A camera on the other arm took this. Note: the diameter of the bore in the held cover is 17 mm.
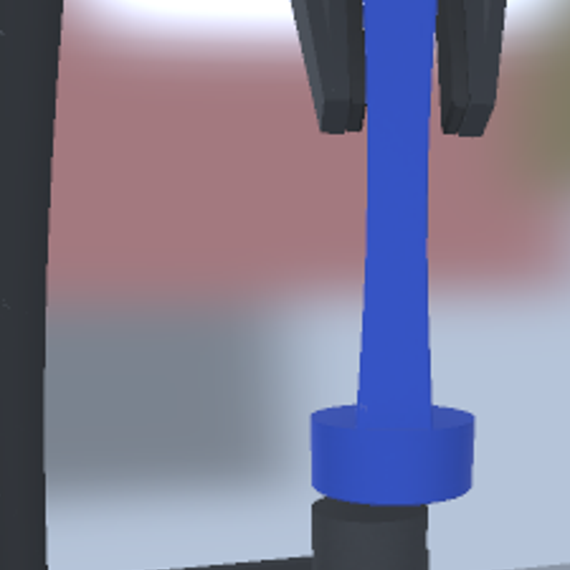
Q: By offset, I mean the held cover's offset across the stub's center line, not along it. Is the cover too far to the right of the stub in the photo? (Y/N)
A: Y

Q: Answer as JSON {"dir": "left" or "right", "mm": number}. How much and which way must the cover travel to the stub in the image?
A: {"dir": "left", "mm": 3}

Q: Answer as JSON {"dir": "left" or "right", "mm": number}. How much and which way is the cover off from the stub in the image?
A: {"dir": "right", "mm": 3}
